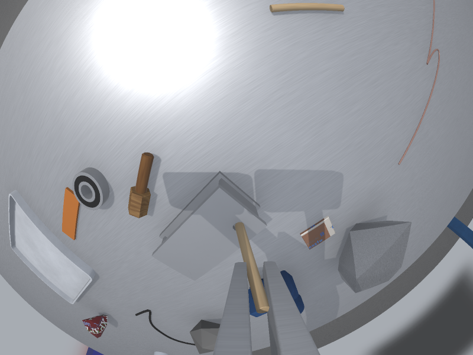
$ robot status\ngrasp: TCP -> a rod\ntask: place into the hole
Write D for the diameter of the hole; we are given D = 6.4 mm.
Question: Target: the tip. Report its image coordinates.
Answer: (239, 225)

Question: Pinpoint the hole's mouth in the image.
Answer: (237, 227)

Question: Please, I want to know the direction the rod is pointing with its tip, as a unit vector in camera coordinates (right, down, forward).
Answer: [-0.15, -0.38, 0.91]

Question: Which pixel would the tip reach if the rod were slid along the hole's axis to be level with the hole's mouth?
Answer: (239, 224)

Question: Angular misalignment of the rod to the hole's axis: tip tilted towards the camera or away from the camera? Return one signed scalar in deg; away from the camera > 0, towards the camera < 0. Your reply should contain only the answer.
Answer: -1

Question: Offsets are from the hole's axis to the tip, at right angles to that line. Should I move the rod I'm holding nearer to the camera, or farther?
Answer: I should move it farther.

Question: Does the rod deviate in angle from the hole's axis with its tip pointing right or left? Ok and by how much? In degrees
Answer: left, 4°

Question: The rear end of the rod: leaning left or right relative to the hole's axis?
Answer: right
